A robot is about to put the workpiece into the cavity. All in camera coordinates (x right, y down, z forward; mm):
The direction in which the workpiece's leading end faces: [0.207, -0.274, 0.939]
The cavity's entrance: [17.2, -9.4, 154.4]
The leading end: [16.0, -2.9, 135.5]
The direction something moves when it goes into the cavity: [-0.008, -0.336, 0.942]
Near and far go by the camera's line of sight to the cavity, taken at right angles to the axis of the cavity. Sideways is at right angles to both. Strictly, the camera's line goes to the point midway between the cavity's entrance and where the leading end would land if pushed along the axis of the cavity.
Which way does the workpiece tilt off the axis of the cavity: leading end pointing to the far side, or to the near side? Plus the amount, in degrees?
Far side, 7.9 degrees

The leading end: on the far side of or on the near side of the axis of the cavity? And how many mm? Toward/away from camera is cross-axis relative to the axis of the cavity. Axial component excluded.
Near side, 0.7 mm

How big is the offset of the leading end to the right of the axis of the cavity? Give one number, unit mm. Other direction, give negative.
-1.2

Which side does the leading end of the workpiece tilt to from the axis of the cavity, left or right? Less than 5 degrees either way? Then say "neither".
Right
